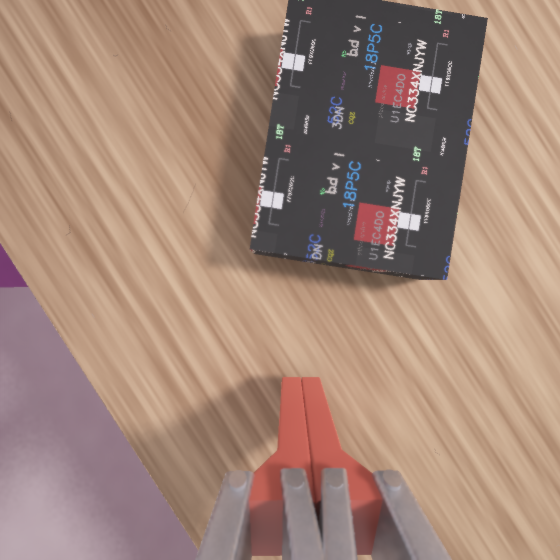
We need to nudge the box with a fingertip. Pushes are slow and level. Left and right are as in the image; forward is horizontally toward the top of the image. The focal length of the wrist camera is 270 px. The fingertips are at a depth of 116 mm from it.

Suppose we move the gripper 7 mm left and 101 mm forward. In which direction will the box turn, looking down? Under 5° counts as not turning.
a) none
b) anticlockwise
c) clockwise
c

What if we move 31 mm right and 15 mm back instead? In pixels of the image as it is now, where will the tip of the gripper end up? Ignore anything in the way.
(372, 432)

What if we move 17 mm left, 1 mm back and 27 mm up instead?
(256, 441)

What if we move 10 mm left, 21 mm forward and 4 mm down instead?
(277, 348)
